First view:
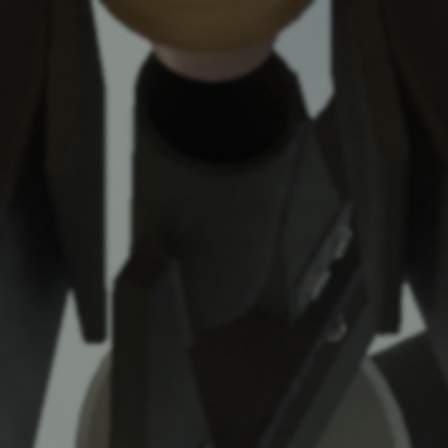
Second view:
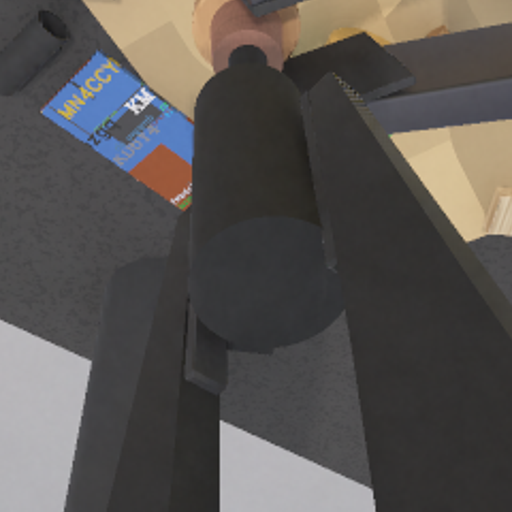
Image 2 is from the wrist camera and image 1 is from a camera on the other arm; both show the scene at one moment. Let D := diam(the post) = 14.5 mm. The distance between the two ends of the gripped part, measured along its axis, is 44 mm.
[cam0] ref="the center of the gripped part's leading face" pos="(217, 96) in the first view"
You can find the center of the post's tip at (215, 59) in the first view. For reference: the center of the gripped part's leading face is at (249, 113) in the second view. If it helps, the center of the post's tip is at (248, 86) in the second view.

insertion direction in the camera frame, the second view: [0.00, -0.56, 0.83]
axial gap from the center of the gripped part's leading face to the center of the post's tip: 9 mm
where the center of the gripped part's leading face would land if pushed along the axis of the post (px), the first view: (214, 58)
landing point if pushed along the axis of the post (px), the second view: (247, 86)
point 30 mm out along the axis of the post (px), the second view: (253, 194)
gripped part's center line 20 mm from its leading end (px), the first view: (207, 179)
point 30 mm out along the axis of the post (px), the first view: (225, 173)
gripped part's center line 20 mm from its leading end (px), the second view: (256, 175)
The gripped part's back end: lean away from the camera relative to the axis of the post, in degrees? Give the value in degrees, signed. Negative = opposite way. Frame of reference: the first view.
-3.3
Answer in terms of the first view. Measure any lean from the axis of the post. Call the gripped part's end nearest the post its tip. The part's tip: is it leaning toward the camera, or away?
away
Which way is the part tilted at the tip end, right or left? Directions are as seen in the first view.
Right
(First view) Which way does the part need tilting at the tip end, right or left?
Left
